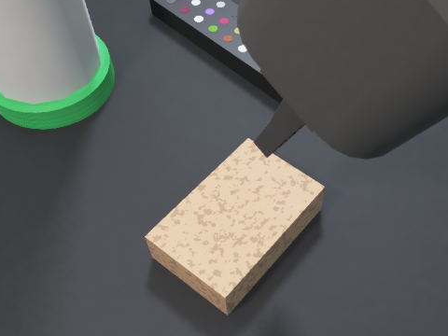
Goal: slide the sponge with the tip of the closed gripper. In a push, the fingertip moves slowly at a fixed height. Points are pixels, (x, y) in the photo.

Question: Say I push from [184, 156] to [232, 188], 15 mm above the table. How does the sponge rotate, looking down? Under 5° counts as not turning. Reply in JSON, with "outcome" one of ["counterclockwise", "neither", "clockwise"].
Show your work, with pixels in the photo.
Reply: In the photo, it goes mostly right.
The center of mass is at [238, 222].
The push's line passes above the center of mass.
Pushing right, above the center of mass, turns it clockwise.
Answer: {"outcome": "clockwise"}
